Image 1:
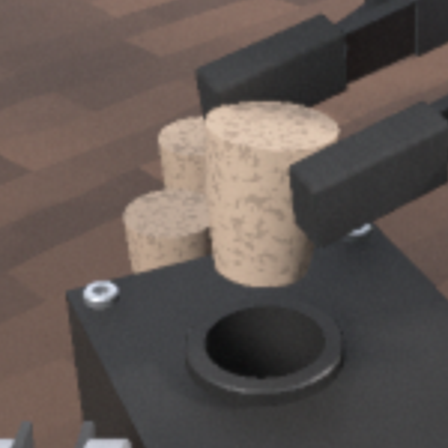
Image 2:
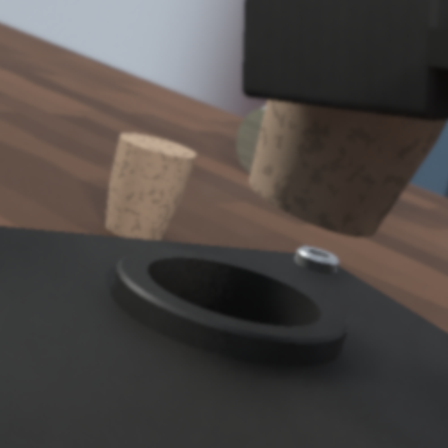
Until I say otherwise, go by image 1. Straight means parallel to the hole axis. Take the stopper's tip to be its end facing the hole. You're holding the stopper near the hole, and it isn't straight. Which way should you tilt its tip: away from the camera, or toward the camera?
away

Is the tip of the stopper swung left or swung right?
It's swung left.

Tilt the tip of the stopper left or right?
Right

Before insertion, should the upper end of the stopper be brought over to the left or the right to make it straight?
left

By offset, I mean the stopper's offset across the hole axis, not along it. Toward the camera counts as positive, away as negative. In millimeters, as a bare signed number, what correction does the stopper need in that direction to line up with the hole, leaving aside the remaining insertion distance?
6.1
